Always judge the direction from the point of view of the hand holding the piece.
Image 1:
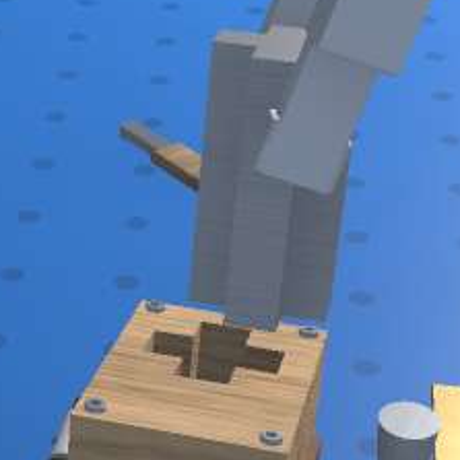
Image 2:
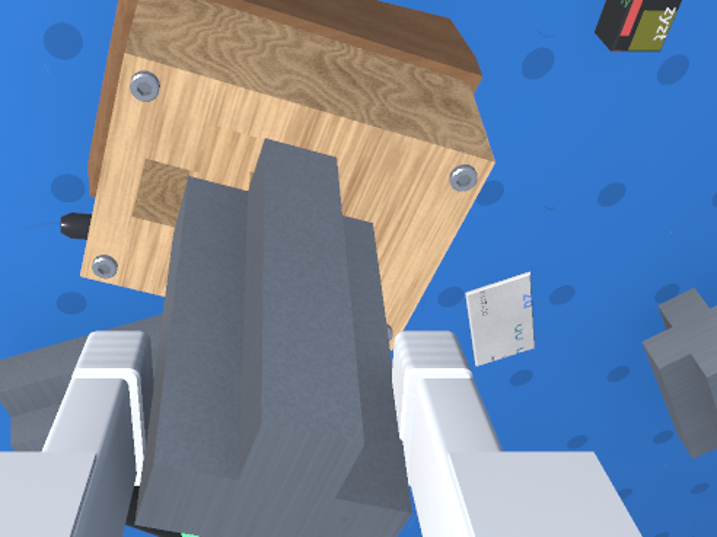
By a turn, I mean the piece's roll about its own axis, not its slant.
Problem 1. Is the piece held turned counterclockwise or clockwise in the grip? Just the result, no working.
clockwise
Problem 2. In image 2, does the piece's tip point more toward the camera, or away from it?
away
